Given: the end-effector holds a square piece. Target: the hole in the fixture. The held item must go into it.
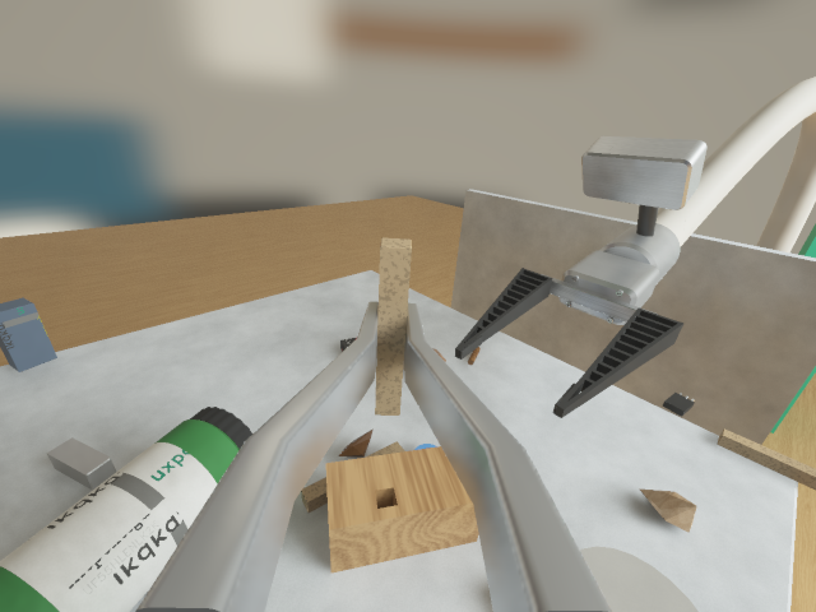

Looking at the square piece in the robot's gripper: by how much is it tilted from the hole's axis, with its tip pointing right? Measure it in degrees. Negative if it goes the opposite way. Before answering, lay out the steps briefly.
Tip at (387, 407)
50 mm back along its center line: (393, 302)
If it were straight, that would be at (393, 302)
The difference has a component of 0.0 px left
At about 2.74 px/mm, that's 0.0 / 2.74 = 0.0 mm
Its upper end leans asin(0.0 / 50) = 0° that way
Answer: 0
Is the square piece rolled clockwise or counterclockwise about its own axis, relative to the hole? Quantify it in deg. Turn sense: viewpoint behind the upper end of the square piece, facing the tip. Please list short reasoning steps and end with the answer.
Across its tip, its midline runs from (375, 406) to (399, 407)
Matched to the hole, that would run from (375, 408) to (399, 405)
So it's rolled about 12° clockwise
Answer: 12 degrees clockwise
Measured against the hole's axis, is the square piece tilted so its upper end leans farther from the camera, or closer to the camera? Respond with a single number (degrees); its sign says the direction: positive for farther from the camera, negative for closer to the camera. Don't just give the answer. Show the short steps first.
If it were straight, the square piece would be seen about 48° from end-on
It's seen about 48° from end-on
Its upper end leans 48 - 48 = 0°
Answer: 0
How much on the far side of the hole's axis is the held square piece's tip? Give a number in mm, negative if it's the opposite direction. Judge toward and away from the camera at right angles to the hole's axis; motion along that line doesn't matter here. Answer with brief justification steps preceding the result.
Tip at (387, 407), hole at (385, 497)
Gap along the axis ≈ 71.3 mm
Pushed straight in, it lands at (382, 514)
Its miss has a component of 16.5 px closer to the camera
Scale that way ≈ 1.79 px/mm
Offset = 16.5 / 1.79 = 9.2 mm
Answer: -9.2
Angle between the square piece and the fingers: 90 degrees
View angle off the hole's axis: 36 degrees
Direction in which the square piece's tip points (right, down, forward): [-0.06, 0.89, 0.44]
